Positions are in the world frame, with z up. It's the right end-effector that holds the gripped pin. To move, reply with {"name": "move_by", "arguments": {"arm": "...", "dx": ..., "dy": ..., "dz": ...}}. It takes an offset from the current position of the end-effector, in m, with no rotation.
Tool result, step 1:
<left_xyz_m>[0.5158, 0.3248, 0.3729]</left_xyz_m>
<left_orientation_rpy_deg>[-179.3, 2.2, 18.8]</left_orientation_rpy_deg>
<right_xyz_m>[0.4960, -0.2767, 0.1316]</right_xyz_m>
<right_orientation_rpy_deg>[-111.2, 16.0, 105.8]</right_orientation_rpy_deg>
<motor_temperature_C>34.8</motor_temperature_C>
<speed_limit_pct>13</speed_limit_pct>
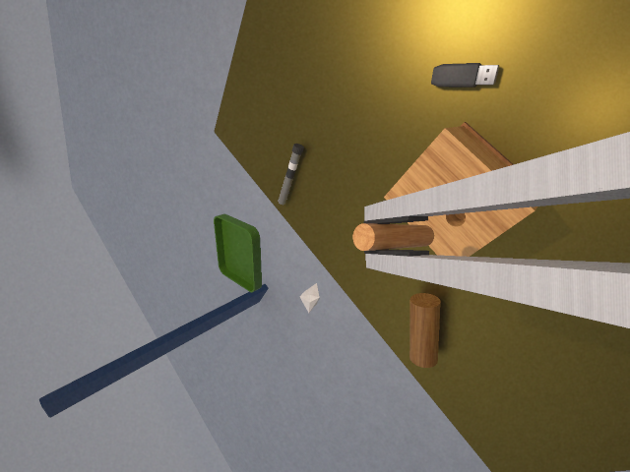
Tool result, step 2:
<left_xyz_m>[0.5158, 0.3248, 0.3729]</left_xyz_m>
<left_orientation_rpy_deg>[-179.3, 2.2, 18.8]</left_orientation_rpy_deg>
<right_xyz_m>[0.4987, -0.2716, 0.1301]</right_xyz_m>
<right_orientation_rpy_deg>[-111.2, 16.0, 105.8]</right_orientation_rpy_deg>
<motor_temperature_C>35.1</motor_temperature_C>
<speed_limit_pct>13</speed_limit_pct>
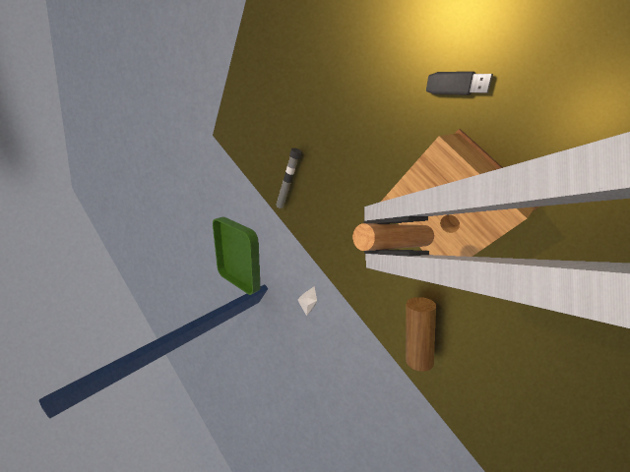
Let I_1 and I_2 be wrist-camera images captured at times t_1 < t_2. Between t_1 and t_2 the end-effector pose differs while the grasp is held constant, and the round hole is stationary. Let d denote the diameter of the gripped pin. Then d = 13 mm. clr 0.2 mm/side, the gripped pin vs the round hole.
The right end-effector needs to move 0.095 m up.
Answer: {"name": "move_by", "arguments": {"arm": "right", "dx": 0.0000, "dy": 0.0000, "dz": 0.0950}}
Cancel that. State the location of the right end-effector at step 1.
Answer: [0.4960, -0.2767, 0.1316]
